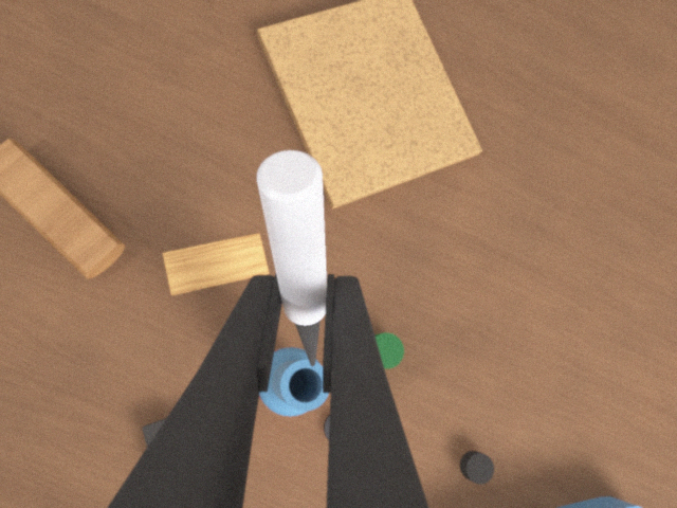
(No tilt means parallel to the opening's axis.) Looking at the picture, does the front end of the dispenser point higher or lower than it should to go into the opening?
lower
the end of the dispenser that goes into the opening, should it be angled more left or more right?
left
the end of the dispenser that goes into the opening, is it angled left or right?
right
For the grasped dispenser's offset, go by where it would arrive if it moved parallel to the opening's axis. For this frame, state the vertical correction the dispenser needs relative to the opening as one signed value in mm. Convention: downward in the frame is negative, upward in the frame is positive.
-8.1 mm
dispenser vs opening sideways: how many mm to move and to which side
1.5 mm, right
